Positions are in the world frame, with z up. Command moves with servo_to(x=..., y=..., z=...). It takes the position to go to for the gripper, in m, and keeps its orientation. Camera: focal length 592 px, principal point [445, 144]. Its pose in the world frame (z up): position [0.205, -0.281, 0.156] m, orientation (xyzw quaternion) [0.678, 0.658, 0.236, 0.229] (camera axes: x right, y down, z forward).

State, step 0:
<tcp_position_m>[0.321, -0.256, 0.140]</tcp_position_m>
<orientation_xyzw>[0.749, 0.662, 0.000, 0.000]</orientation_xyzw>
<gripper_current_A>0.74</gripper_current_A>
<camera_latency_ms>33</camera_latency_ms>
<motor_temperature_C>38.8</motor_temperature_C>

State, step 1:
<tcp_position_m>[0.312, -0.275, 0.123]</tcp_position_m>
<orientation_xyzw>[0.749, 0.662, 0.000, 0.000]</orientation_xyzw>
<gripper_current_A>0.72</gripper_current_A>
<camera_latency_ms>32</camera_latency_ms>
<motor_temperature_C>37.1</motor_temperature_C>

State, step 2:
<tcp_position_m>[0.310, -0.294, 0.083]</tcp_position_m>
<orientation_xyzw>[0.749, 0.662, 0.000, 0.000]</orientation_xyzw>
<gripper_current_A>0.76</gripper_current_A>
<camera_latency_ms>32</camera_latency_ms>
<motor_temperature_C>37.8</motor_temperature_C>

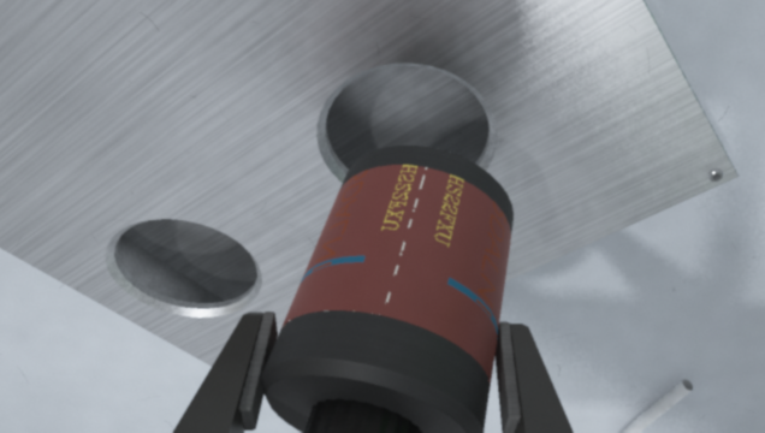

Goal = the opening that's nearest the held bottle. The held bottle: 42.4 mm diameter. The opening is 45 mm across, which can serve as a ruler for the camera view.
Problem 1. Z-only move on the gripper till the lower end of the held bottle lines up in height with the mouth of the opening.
servo_to(x=0.310, y=-0.294, z=0.062)

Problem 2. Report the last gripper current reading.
0.76 A

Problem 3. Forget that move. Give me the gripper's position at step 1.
[0.312, -0.275, 0.123]

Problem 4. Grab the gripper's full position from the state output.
[0.310, -0.294, 0.083]
